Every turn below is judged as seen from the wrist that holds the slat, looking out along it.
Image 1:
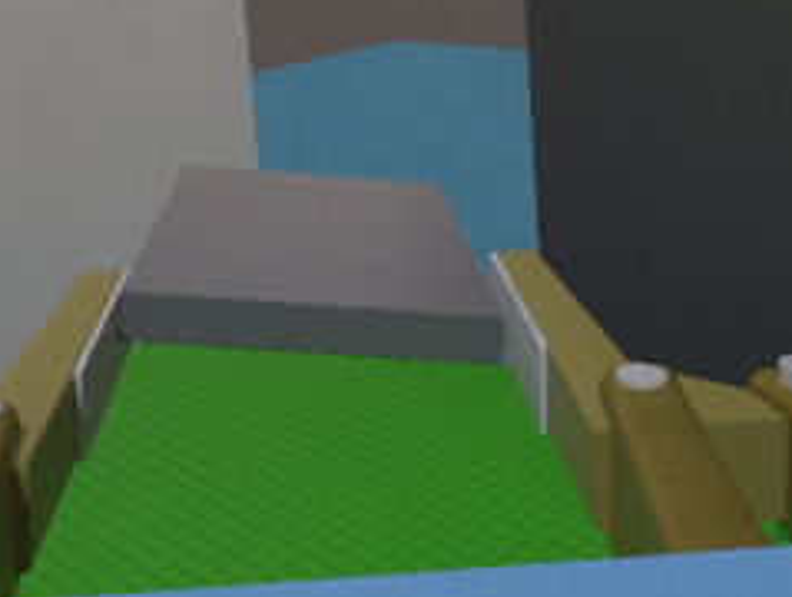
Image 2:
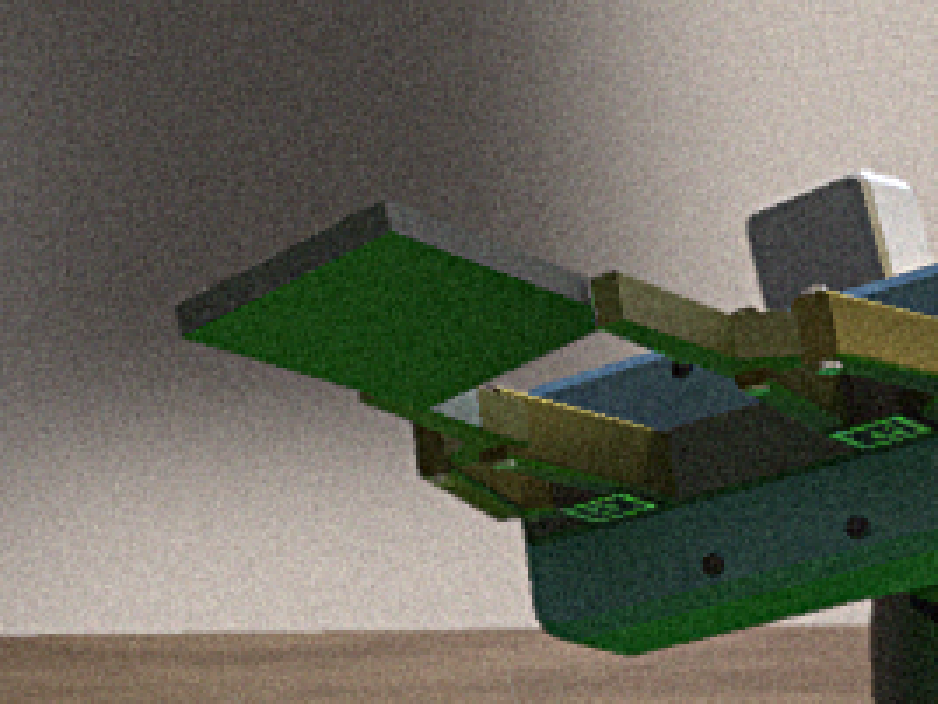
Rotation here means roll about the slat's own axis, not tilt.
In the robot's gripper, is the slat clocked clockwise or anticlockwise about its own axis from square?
clockwise
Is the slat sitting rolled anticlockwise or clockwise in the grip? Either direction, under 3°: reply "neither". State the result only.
clockwise
